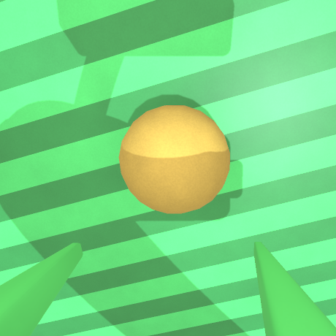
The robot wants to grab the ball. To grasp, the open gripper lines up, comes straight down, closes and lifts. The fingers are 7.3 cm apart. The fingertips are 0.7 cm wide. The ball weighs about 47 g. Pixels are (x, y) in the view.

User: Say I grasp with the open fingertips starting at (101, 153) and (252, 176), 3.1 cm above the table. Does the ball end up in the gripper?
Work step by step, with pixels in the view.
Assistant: Way in: clear.
The fingers overlap it by 2.2 cm from their tips.
Width at the pads: 5.1 cm
Once gripped, the pads press on it about 10° from head-on.
Weight: about 47 g
Center of mass: (176, 159), 0.1 cm horizontally from the middle of where it's gripped
The pads can hold that.
Answer: Yes.
